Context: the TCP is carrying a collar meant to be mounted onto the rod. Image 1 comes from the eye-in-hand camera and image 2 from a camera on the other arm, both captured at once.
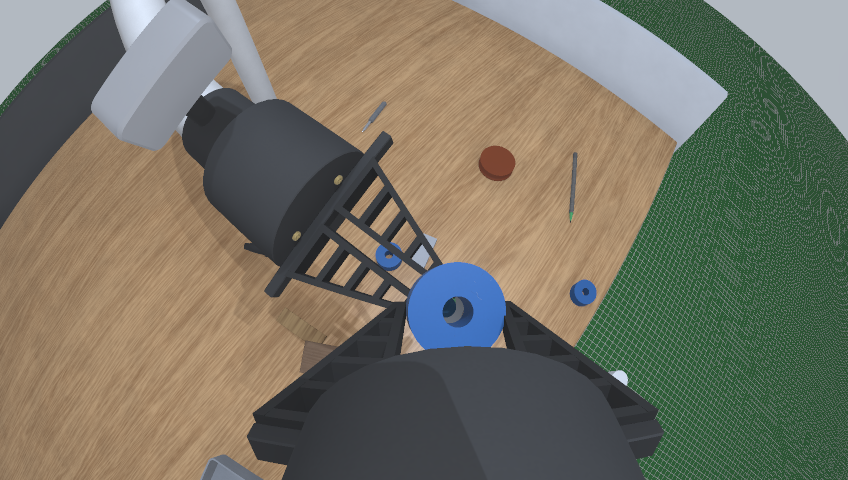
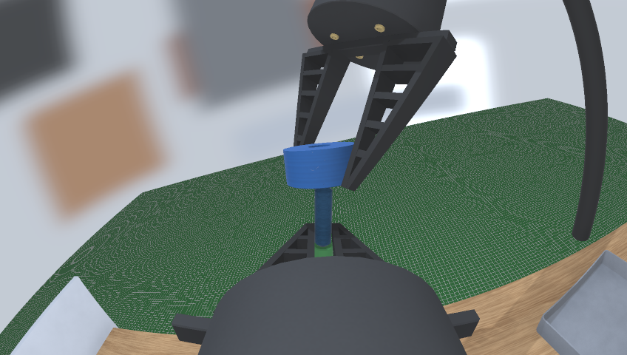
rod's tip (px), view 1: (445, 307)
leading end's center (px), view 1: (450, 309)
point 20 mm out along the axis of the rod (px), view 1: (445, 310)
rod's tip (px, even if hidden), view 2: (323, 186)
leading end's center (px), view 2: (322, 179)
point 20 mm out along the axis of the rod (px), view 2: (323, 147)
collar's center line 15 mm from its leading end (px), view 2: (319, 150)
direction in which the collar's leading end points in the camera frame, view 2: [0.09, 0.98, 0.19]
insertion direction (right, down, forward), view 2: [0.00, 0.95, 0.30]
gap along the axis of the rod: 2.8 mm
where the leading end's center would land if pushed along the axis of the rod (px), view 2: (322, 185)
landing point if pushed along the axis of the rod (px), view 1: (450, 308)
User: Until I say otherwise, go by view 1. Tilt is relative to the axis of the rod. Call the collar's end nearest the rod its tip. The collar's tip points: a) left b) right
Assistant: a
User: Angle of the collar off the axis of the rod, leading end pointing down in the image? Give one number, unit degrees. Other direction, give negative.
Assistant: 1
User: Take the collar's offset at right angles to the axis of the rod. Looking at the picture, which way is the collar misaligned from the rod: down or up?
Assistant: Down
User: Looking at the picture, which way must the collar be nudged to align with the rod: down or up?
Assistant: Up
